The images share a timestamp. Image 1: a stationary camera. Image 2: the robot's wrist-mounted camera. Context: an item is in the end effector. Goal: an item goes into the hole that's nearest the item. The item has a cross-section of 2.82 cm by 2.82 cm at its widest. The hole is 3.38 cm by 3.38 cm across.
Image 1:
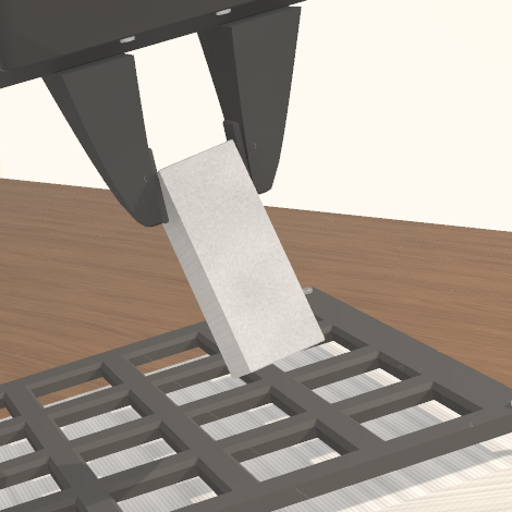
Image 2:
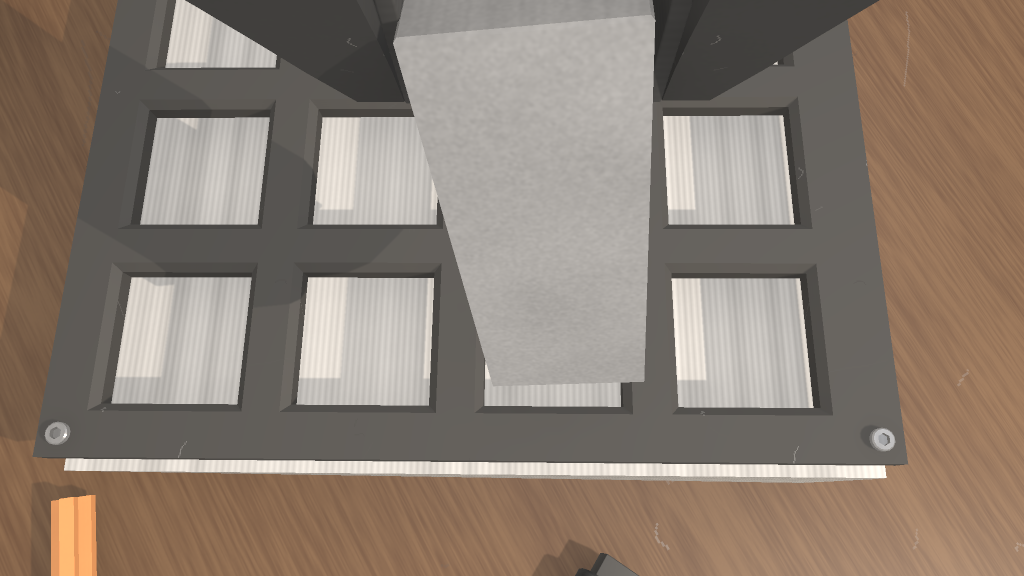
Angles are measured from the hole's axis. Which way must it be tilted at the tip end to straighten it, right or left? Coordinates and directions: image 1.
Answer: left
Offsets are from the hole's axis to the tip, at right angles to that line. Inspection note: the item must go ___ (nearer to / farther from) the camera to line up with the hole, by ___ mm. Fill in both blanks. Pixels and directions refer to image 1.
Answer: Farther from, 4 mm
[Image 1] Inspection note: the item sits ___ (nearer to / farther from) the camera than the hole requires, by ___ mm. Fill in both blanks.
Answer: Nearer to, 4 mm
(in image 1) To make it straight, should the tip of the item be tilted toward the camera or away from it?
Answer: The tip should be tilted 18° away from the camera.
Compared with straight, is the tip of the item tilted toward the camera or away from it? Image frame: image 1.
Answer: The tip is tilted 18° toward the camera.
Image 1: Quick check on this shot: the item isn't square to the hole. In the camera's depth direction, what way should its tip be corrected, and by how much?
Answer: Away from the camera, 18°
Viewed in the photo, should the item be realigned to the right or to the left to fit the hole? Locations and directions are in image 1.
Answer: Left
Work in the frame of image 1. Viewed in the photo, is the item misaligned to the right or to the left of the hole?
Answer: Right
